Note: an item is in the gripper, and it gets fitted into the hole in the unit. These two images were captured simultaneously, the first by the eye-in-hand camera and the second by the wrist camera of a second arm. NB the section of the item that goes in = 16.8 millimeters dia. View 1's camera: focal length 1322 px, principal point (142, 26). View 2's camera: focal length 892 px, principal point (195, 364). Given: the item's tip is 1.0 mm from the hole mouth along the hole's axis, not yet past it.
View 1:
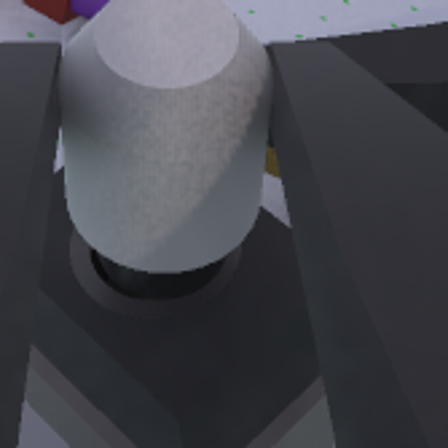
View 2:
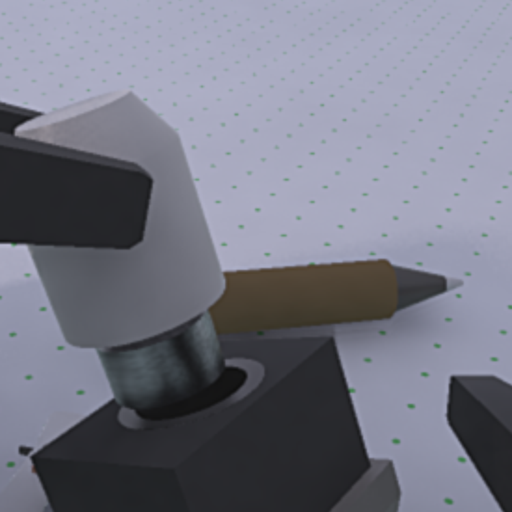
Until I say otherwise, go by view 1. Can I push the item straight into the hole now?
Not yet. Swing the item's rear end 5° left, pivoting on its leading end. Shift the item 1 mm left and 2 mm away from the camera. Then push it straight in.
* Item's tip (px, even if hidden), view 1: (162, 253)
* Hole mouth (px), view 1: (155, 243)
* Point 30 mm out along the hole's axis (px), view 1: (134, 97)
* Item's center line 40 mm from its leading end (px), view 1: (166, 46)
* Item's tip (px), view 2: (175, 393)
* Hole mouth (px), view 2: (191, 392)
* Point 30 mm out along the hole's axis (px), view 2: (122, 197)
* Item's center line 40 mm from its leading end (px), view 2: (79, 126)
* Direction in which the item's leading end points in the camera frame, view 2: [0.30, 0.87, 0.39]
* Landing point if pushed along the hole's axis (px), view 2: (177, 399)
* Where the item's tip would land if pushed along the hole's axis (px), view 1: (162, 257)
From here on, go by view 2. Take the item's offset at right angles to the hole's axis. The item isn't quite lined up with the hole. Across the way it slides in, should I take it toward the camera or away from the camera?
away
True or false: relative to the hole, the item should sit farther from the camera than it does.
True
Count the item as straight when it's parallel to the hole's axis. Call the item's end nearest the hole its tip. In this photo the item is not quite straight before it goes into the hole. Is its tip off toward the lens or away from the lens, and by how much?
Away from the lens, 5°
